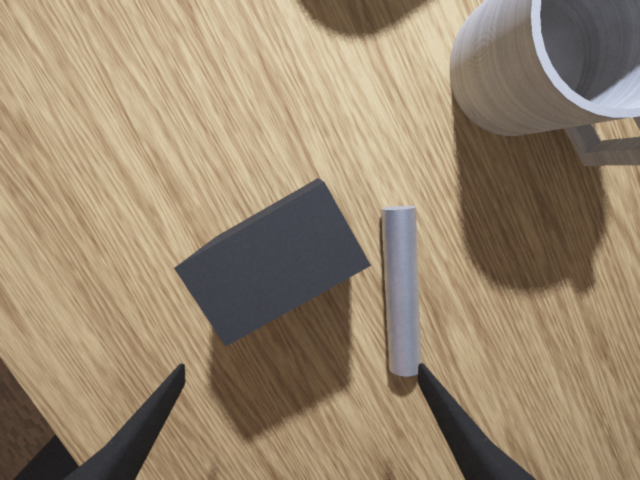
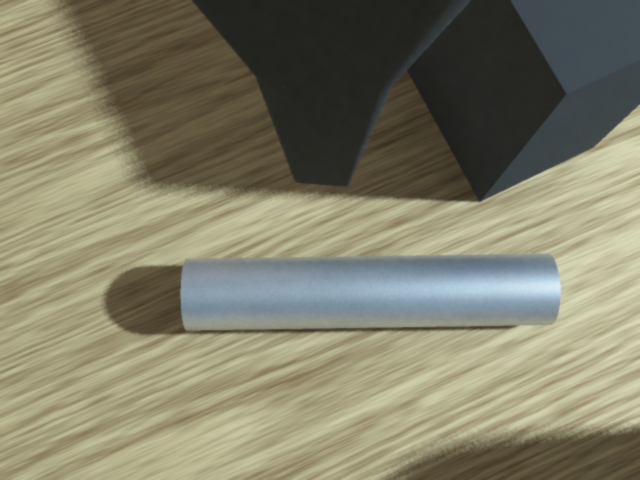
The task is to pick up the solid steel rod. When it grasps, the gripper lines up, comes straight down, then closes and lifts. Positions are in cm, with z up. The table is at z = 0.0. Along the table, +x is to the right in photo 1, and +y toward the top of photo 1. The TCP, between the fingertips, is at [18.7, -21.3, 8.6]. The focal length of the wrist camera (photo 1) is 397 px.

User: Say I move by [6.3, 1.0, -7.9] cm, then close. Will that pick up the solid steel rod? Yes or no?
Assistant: Yes

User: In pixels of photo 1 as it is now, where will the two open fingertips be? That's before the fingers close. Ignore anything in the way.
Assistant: [320, 294] and [480, 295]
